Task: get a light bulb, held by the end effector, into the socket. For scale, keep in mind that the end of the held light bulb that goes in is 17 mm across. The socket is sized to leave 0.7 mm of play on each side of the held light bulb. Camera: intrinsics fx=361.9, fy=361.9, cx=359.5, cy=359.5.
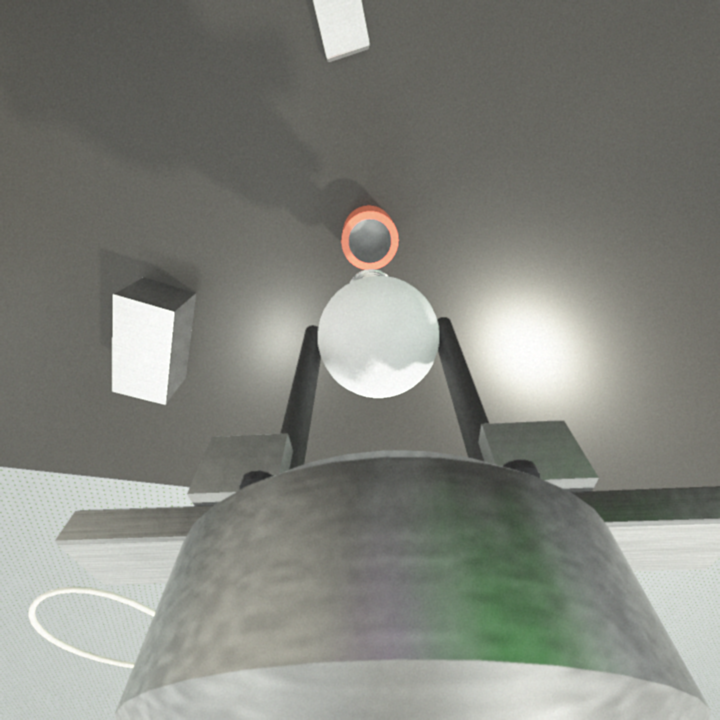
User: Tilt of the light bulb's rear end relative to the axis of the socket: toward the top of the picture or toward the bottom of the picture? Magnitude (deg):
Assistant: Down, 3°

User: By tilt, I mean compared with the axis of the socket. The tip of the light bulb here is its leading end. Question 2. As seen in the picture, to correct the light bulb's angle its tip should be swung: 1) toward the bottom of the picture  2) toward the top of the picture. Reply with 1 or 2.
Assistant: 1

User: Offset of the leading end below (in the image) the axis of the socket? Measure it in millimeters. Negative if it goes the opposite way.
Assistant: 12.9
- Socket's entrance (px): [369, 241]
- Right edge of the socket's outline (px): [391, 241]
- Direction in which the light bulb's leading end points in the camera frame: [-0.04, -0.54, 0.84]
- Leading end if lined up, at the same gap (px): [372, 255]
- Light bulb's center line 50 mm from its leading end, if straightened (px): [376, 350]
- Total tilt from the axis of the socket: 3°
